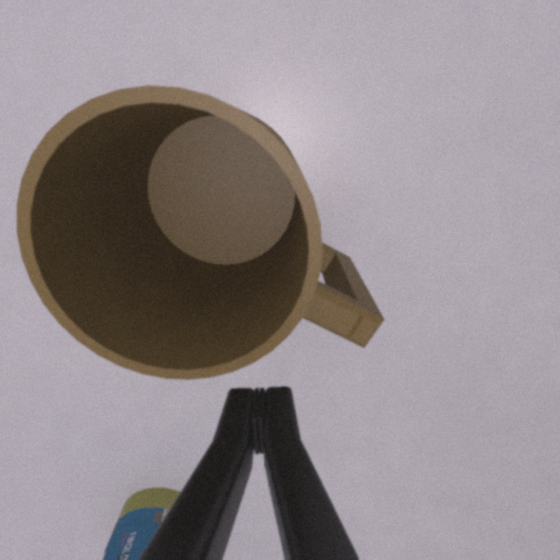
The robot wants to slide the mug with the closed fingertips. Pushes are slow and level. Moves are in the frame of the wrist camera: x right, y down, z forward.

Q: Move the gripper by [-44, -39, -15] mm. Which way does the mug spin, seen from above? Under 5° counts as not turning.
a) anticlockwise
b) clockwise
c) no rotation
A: b

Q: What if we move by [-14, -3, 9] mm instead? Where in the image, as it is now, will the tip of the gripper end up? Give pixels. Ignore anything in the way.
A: [224, 387]

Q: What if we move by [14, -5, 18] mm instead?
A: [299, 376]

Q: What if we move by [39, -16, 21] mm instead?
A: [359, 347]

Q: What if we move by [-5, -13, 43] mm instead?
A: [254, 347]

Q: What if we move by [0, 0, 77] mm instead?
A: [267, 359]

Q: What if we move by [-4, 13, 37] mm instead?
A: [255, 406]

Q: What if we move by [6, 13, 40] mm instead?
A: [277, 403]
